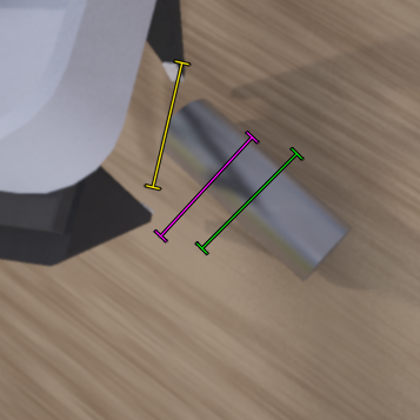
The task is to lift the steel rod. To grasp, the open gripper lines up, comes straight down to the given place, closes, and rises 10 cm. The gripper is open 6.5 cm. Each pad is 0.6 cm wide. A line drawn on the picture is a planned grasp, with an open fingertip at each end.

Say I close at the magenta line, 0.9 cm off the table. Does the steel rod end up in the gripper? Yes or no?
Yes
